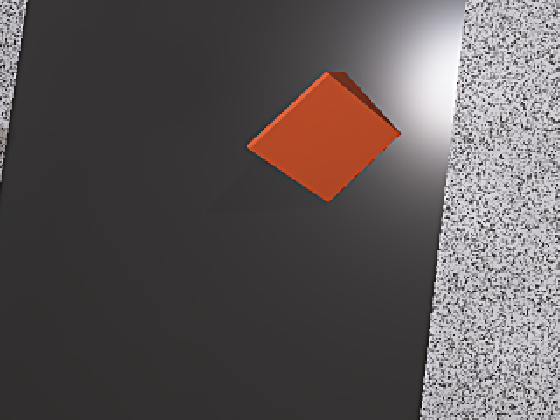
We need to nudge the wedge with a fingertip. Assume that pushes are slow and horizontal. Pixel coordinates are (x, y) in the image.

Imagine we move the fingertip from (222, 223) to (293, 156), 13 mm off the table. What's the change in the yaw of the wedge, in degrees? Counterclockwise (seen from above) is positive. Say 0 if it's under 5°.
0
